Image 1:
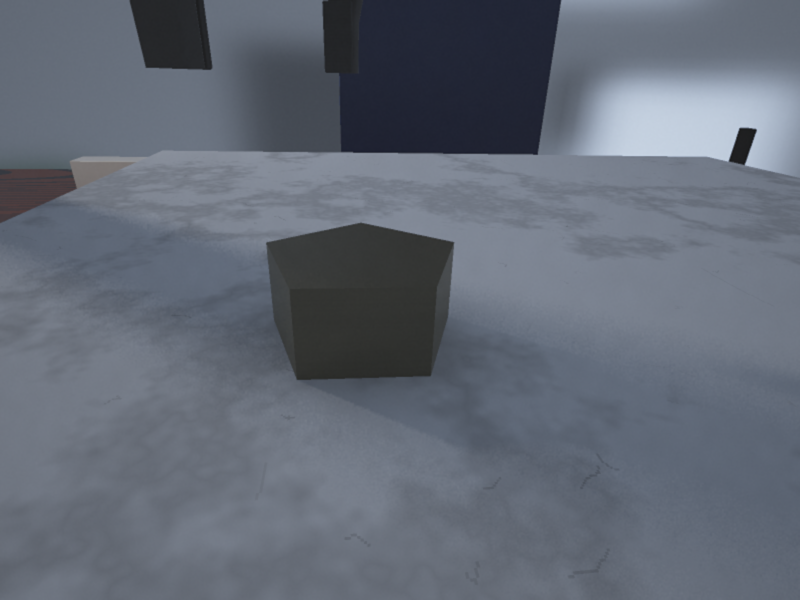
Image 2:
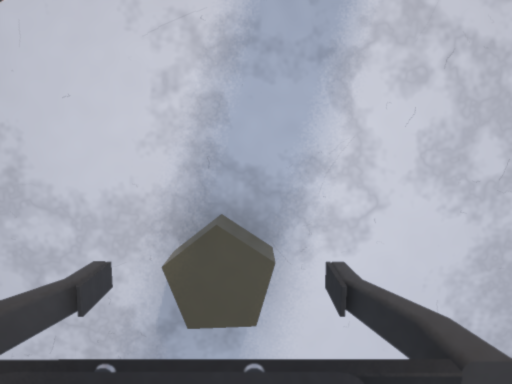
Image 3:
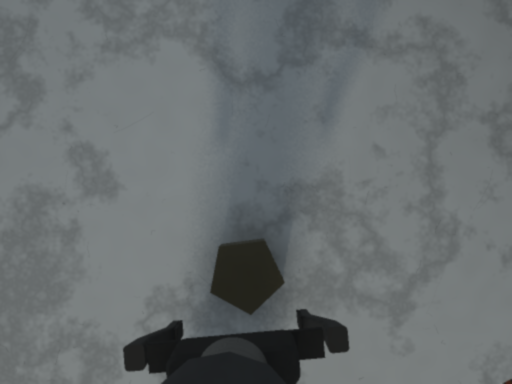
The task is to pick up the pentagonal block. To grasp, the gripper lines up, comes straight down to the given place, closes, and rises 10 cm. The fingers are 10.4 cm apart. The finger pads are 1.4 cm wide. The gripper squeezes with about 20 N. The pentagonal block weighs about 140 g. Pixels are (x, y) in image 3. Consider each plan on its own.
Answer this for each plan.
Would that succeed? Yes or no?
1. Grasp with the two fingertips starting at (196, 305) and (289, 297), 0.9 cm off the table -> No
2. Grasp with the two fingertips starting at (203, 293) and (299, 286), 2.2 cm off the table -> Yes
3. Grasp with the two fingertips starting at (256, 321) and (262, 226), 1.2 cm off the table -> Yes
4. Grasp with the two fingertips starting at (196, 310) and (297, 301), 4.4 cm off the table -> No
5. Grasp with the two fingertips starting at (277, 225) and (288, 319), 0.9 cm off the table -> No
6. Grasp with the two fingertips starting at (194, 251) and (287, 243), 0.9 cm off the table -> Yes
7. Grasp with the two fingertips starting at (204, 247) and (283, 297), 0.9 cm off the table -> Yes
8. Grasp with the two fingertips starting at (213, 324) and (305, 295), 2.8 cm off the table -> No
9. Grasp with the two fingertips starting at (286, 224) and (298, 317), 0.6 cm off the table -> No
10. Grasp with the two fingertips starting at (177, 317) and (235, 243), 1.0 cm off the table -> No
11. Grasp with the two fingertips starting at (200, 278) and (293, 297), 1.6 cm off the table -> Yes
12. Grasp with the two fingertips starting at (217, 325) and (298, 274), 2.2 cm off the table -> Yes
